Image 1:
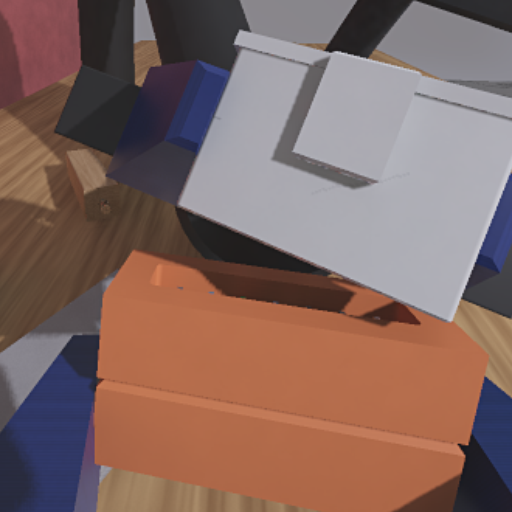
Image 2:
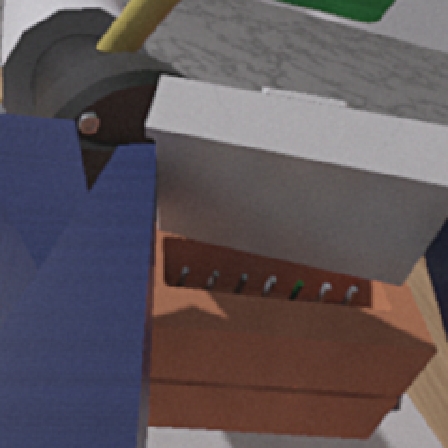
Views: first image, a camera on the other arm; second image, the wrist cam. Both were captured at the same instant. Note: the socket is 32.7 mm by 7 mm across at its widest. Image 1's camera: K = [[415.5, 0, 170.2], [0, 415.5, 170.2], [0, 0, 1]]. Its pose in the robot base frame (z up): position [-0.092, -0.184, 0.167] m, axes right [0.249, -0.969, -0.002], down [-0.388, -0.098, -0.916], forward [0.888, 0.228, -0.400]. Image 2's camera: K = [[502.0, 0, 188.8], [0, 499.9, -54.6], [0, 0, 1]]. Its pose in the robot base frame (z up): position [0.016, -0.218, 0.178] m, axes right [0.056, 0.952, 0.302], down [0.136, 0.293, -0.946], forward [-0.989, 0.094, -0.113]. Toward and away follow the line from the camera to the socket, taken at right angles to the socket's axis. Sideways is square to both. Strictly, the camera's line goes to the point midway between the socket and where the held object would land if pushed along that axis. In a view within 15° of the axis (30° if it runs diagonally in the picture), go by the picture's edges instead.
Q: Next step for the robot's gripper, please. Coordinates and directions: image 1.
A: Swing the held plug's tail end 13° left and 15° to the near side, pivoting on its leading end. Roll it 14° counterclockwise, as seen from its tail end. Shift the held plug 2 mm left and 1 mm to the far side. Then slide it straight in.
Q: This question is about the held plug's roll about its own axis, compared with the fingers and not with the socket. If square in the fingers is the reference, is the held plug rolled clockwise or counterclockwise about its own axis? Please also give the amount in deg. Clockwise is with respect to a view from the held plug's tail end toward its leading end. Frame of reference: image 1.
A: 12° clockwise
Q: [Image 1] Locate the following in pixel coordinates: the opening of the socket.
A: x=277, y=291
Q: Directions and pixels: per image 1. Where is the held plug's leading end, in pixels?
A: x=298, y=257
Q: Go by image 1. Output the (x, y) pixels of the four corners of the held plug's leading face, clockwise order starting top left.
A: x=174, y=205, x=188, y=208, x=433, y=313, x=452, y=325
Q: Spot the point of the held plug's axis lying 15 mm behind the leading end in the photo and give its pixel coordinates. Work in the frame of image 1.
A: x=343, y=144
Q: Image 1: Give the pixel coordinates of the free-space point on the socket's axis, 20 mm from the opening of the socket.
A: x=299, y=138
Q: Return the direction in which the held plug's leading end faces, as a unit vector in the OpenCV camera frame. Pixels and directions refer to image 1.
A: [-0.38, 0.93, -0.02]
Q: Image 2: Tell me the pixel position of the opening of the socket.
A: x=276, y=272
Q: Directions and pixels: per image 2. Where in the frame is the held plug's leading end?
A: x=277, y=233
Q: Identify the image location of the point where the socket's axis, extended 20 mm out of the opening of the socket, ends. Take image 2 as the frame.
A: x=331, y=169
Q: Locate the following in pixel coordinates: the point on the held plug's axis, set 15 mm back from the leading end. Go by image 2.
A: x=292, y=173
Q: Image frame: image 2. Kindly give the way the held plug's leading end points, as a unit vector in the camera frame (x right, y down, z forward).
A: [-0.02, 0.81, 0.58]
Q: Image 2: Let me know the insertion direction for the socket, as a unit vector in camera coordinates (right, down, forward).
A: [-0.28, 0.89, 0.37]
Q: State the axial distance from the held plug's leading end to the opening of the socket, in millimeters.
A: 6
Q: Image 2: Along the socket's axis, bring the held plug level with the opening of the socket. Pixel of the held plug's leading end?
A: x=263, y=259
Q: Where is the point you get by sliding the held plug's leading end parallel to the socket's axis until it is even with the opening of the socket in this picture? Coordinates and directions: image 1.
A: x=291, y=299
